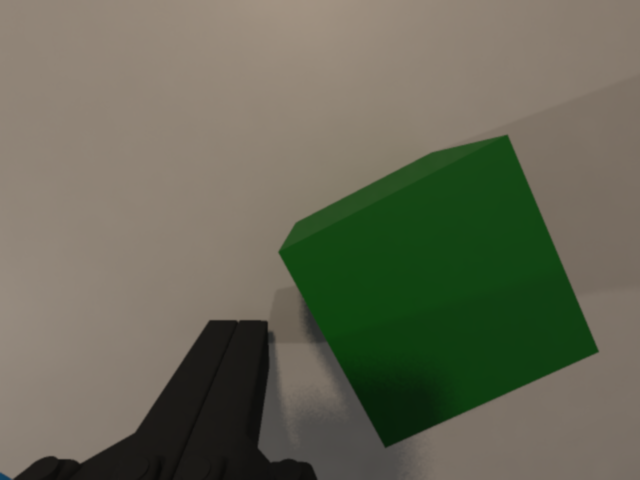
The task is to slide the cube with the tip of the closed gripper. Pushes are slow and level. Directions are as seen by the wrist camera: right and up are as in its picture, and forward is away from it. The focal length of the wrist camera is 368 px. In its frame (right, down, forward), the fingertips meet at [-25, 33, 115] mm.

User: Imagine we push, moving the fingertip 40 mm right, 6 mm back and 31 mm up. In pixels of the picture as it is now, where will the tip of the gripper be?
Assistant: [370, 244]

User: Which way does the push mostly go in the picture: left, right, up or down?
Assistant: right

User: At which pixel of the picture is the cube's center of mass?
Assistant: [412, 272]

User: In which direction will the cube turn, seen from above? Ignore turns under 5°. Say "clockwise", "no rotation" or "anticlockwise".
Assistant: clockwise

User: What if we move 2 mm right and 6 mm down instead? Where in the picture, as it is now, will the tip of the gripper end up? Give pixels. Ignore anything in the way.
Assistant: [247, 362]

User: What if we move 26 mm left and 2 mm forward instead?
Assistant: [160, 342]
